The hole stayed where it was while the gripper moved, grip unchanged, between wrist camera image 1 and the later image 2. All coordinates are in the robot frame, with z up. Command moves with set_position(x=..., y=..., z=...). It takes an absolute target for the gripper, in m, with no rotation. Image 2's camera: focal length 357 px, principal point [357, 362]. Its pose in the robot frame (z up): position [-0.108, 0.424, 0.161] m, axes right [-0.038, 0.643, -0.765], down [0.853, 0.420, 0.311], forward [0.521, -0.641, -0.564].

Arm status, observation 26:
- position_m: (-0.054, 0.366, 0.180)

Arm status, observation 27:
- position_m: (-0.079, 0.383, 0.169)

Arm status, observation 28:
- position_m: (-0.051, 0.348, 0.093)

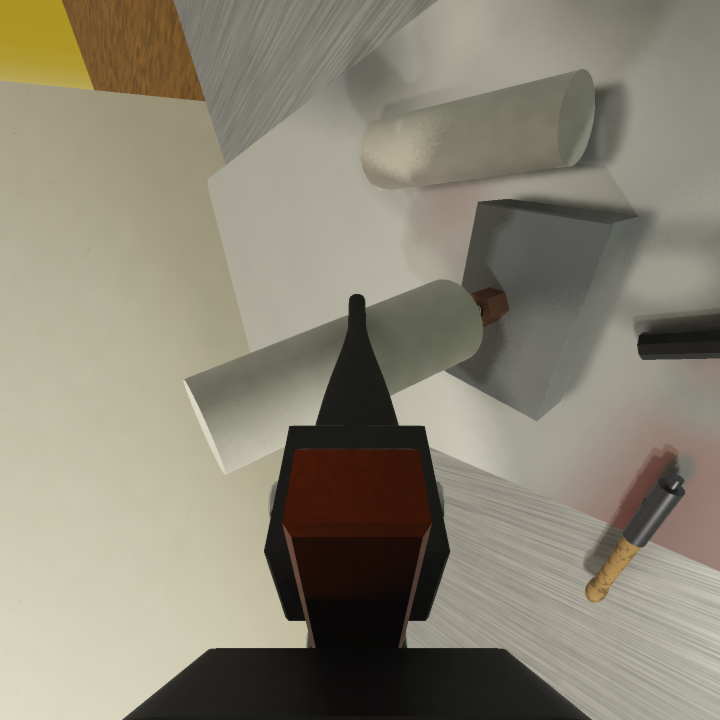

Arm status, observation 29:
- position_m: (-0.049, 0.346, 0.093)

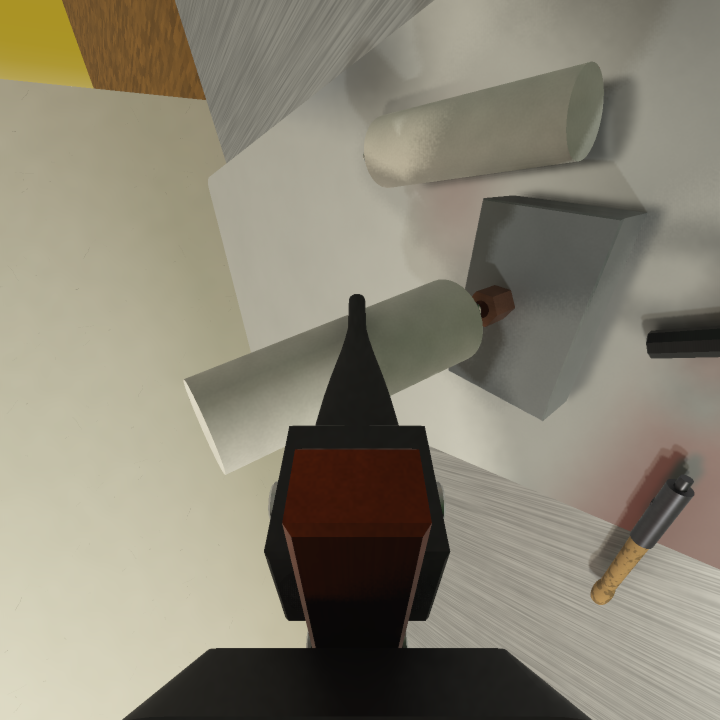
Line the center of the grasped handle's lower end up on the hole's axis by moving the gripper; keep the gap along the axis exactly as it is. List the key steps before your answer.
Now at (-0.049, 0.346, 0.093)
Move by (0.000, 0.001, 0.000)
x: -0.049 + 0.000 = -0.049
y: 0.346 + 0.001 = 0.347
z: 0.093 + 0.000 = 0.093
Final answer: set_position(x=-0.049, y=0.347, z=0.093)

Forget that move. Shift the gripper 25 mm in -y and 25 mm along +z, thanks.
set_position(x=-0.049, y=0.321, z=0.118)

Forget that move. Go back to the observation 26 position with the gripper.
set_position(x=-0.054, y=0.366, z=0.180)
